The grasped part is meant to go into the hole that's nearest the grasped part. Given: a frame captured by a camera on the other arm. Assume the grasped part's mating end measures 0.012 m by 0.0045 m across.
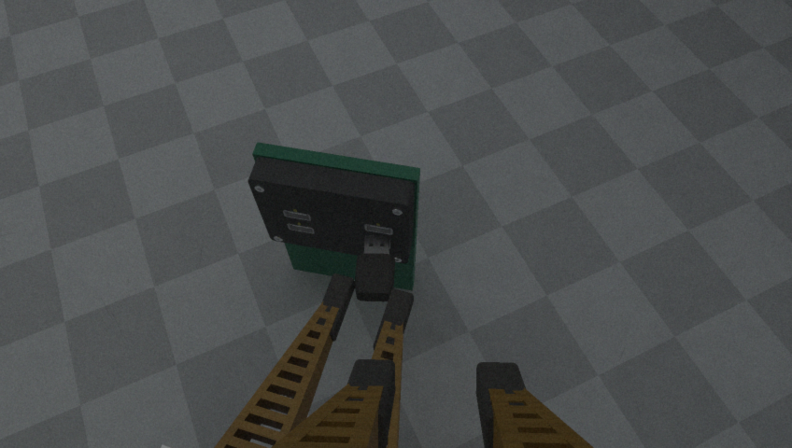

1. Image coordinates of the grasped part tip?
[377, 237]

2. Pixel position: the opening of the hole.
[378, 229]

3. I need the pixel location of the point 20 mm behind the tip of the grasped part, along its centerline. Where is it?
[375, 272]

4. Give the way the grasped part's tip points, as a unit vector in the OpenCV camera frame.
[0.04, -0.80, 0.60]

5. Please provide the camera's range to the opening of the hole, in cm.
28.6 cm

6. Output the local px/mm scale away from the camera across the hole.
1.0

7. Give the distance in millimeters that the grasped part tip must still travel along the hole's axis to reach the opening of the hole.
5 mm

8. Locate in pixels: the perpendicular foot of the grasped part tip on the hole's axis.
[376, 238]

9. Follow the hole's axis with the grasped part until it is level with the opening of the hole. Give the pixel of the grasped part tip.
[380, 228]

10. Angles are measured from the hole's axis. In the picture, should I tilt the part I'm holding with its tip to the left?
No

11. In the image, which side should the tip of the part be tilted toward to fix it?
Right

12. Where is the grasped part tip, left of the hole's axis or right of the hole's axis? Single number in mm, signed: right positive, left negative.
1

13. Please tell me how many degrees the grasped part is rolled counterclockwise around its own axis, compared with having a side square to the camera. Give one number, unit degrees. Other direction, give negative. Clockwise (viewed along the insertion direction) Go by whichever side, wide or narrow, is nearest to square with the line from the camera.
5

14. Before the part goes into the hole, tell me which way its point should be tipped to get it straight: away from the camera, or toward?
Toward

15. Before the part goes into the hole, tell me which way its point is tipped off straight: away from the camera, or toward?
Away

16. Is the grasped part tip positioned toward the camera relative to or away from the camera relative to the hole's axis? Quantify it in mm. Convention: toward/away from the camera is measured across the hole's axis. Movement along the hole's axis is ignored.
Toward, 1 mm
